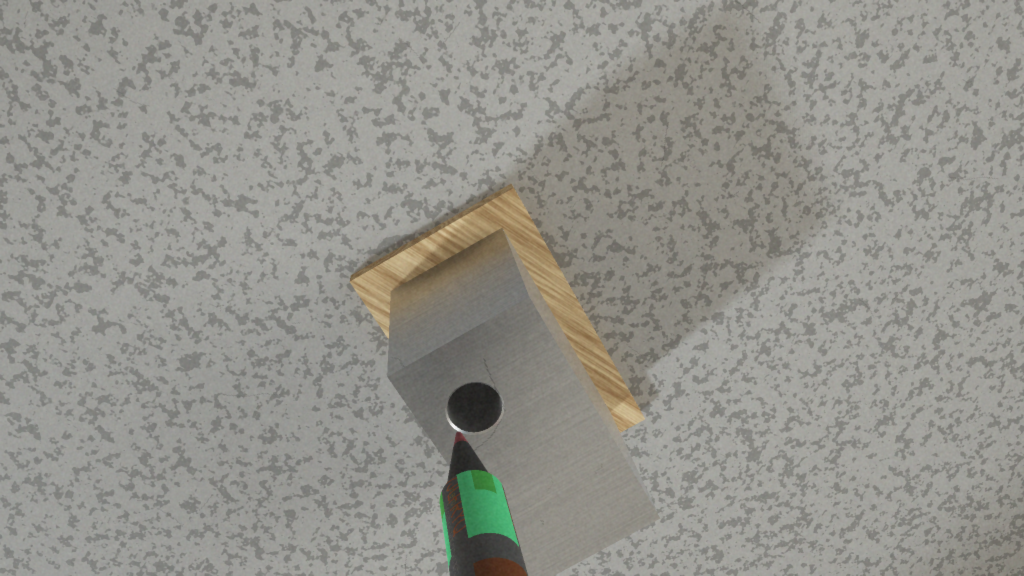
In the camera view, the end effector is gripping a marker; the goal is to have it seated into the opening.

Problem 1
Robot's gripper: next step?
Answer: Swing the marker's back end 2 deg to the left, pivoting on its leading end. Shift the marker 4.3 mm to the right and 8.0 mm away from the viewer. Then push it straight in.
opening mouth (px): (474, 408)
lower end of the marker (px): (458, 433)
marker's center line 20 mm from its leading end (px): (469, 483)
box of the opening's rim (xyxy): [447, 383, 502, 433]
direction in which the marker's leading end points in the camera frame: [-0.16, -0.30, 0.94]
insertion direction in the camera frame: [-0.12, -0.34, 0.93]
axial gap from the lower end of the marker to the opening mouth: 24.9 mm
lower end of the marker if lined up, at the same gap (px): (483, 463)
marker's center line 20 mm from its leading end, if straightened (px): (465, 487)
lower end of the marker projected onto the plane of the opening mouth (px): (452, 381)
